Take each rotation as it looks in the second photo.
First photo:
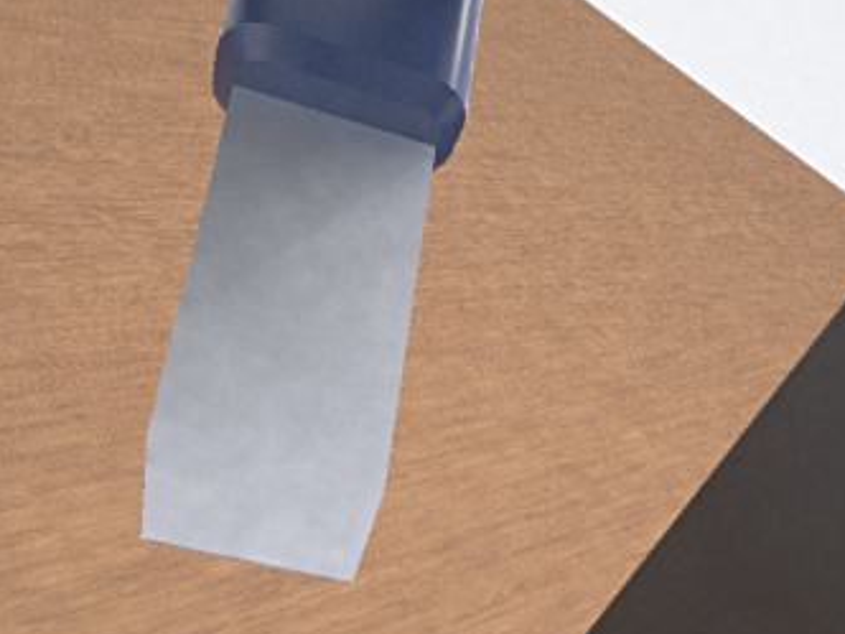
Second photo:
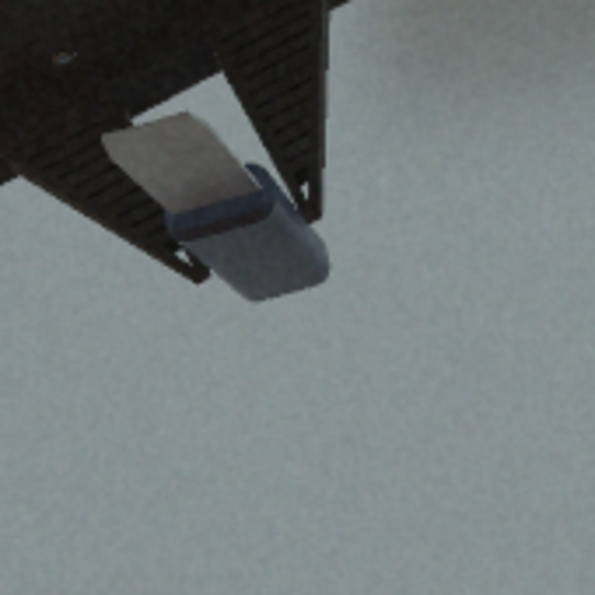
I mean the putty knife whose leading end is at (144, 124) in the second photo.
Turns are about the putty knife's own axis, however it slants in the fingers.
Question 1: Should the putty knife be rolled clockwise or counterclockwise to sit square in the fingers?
counterclockwise
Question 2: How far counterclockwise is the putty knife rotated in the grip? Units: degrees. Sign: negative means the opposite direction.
-16
